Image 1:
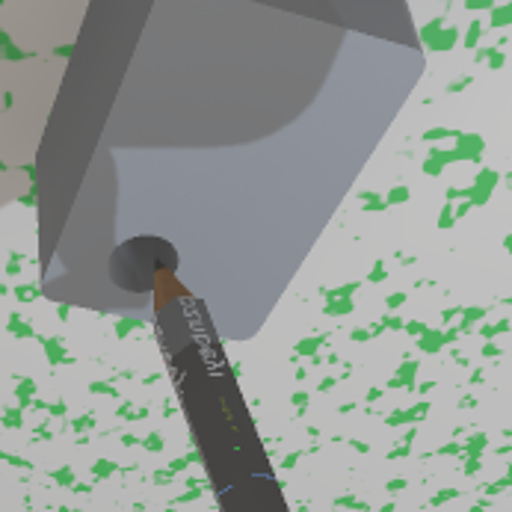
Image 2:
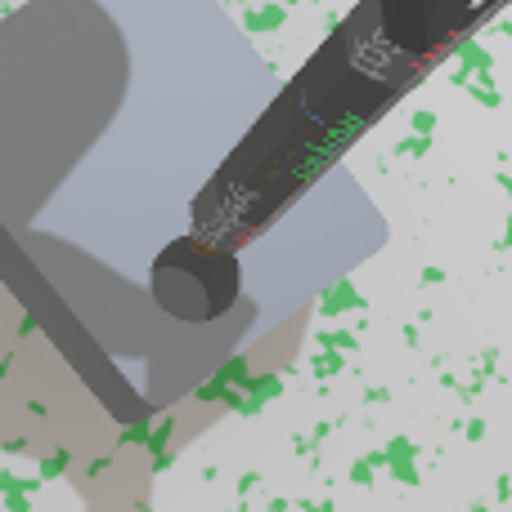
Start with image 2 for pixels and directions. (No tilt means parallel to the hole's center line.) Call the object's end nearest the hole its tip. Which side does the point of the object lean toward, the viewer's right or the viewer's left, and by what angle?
The viewer's left, 7°
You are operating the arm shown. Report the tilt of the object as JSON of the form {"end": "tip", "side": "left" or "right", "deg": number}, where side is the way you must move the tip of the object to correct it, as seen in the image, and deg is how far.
{"end": "tip", "side": "right", "deg": 7}
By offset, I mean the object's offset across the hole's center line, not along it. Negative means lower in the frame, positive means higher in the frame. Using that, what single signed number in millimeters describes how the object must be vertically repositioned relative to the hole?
-3.0 mm
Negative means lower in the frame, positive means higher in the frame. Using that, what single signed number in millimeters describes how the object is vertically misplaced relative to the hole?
+3.0 mm
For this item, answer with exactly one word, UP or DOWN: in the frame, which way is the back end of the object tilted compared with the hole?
UP
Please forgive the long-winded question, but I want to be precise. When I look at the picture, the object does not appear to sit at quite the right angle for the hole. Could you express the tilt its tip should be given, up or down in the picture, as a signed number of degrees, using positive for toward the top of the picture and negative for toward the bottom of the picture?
+9°
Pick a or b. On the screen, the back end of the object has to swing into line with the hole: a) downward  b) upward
a
